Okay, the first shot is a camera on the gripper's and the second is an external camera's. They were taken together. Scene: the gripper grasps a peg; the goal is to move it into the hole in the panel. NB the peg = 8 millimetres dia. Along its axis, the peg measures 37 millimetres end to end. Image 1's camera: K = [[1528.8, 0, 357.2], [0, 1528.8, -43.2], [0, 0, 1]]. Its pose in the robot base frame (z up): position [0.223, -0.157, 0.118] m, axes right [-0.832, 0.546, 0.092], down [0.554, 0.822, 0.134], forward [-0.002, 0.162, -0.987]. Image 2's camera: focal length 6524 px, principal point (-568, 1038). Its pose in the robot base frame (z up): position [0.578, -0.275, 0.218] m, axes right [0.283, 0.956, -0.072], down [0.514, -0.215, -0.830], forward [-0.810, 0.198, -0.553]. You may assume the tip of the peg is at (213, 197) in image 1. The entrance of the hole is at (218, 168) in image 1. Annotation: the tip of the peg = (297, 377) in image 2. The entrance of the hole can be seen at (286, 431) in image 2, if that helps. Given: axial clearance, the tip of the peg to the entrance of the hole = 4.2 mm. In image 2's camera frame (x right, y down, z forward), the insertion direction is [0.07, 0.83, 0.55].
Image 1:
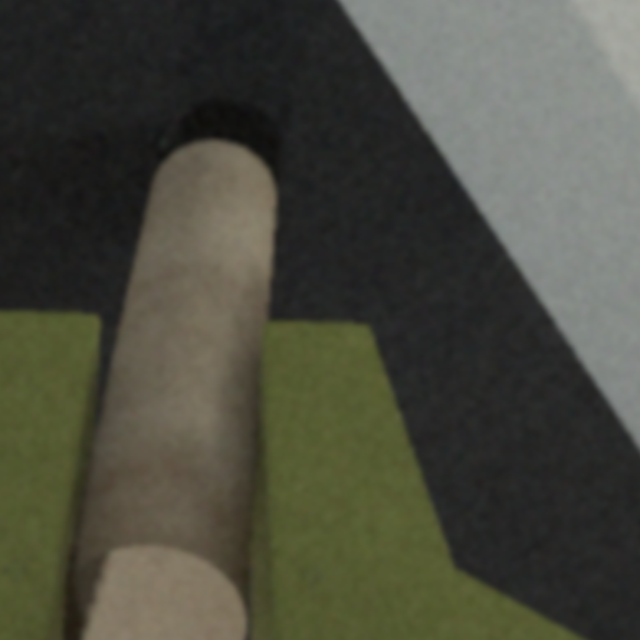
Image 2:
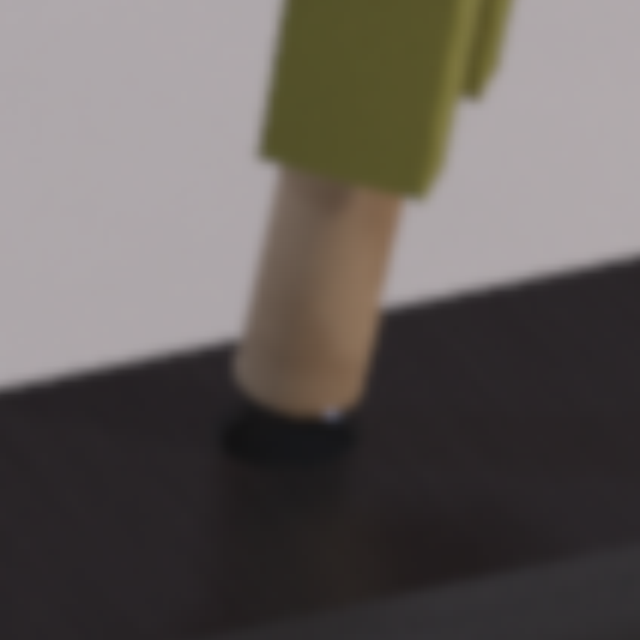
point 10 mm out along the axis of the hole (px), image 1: (219, 212)
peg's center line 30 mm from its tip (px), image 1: (167, 506)
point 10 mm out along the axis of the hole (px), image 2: (286, 291)
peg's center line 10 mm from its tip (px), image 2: (327, 245)
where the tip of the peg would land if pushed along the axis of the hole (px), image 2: (297, 435)
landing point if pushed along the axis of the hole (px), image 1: (213, 179)
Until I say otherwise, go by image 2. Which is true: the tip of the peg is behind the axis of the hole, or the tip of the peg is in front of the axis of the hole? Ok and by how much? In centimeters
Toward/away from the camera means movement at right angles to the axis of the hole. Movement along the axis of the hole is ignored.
0.0 cm
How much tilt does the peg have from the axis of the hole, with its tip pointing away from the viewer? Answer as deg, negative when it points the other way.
+6
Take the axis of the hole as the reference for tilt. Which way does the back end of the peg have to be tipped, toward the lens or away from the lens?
Away from the lens
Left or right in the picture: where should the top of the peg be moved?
Left
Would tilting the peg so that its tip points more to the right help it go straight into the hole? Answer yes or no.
yes
